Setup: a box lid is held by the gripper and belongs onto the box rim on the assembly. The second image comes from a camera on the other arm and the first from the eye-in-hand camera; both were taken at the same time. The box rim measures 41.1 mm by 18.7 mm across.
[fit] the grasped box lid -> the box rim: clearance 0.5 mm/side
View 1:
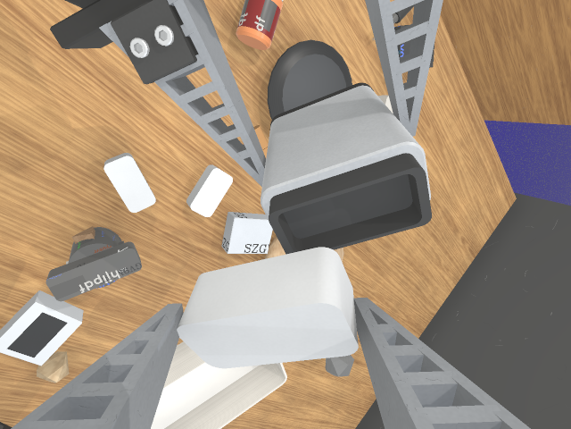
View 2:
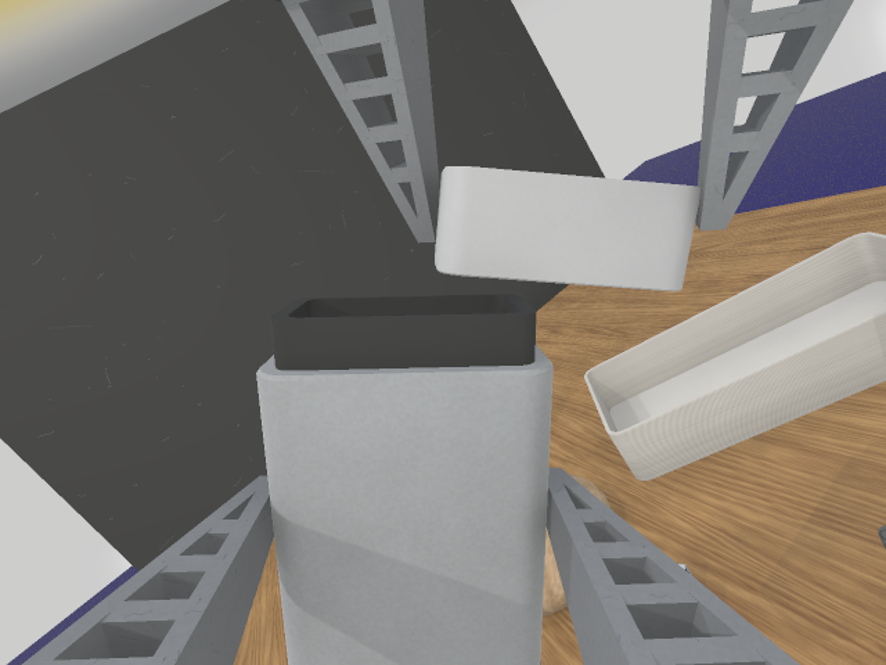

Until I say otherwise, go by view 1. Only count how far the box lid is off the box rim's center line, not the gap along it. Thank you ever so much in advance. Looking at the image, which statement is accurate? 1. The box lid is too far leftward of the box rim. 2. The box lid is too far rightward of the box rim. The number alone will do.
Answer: 1

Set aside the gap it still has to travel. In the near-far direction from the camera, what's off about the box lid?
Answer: It's too far from the camera.

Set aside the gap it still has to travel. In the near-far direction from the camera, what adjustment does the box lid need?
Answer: Move it nearer the camera.

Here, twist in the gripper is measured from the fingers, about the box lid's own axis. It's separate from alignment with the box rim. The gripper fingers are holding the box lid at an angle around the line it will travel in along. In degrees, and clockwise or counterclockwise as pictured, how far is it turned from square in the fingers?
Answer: 22.1 degrees, counterclockwise

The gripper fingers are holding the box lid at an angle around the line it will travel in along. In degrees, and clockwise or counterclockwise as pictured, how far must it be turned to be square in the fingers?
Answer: 22.1 degrees, clockwise

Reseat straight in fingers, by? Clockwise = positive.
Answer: +22.1°

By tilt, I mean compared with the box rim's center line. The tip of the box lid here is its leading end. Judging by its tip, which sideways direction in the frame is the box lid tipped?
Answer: Right

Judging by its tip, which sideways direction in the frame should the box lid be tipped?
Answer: Left
